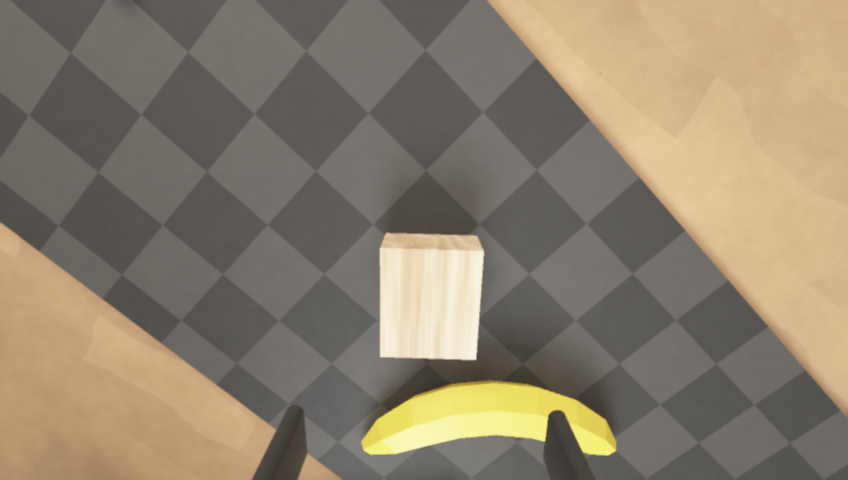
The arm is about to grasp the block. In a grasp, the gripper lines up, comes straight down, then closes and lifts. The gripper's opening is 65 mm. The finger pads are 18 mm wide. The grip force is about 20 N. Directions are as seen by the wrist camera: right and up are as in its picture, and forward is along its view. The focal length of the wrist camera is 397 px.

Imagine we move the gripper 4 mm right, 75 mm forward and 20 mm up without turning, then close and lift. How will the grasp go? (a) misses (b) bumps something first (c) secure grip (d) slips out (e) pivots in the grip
a

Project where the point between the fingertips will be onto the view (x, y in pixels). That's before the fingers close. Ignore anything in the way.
[434, 309]
